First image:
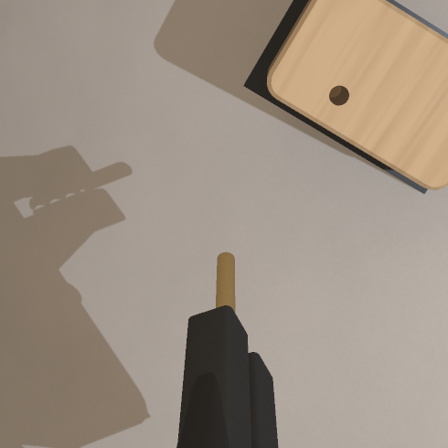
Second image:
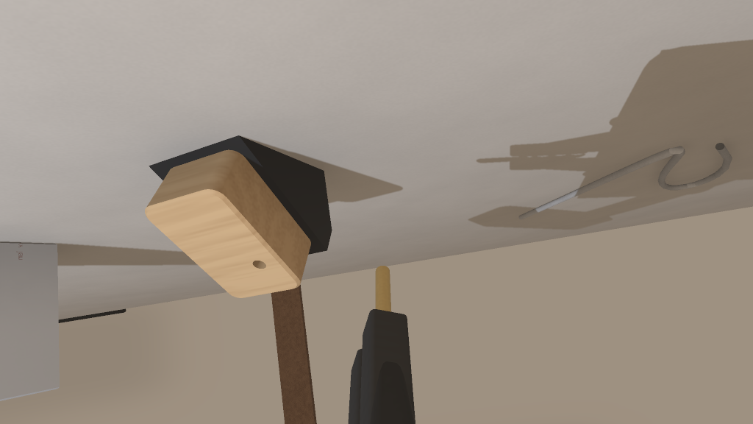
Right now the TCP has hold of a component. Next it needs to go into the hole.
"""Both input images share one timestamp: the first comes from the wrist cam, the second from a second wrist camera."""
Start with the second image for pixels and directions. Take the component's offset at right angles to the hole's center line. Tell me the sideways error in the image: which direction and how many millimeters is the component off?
Right, 32.1 mm
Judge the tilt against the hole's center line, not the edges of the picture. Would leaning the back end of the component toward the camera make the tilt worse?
Yes
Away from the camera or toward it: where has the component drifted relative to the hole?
Toward it
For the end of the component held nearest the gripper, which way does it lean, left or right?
right
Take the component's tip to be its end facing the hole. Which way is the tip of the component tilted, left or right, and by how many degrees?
Left, 2 degrees
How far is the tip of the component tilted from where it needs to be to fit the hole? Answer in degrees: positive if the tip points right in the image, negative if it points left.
-2°
